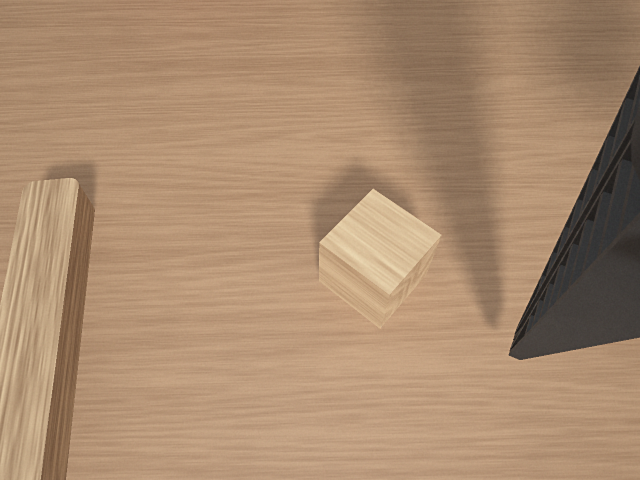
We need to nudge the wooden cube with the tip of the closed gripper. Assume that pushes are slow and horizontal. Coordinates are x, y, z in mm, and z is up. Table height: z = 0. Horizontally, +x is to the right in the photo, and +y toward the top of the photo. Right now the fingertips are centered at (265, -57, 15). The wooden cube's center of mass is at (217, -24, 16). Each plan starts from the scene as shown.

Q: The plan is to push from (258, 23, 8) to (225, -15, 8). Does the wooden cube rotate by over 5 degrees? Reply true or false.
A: false

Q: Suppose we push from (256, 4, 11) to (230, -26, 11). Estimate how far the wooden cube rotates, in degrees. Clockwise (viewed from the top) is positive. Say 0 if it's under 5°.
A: 34

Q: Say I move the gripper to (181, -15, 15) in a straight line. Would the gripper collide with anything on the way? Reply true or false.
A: true

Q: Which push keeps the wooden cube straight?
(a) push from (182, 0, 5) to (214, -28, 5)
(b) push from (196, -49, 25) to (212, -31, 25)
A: (b)

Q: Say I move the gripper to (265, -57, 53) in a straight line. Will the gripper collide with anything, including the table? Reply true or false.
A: false

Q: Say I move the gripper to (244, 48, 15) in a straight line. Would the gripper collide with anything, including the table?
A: No.

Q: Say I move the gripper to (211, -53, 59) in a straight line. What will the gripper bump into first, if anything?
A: Nothing
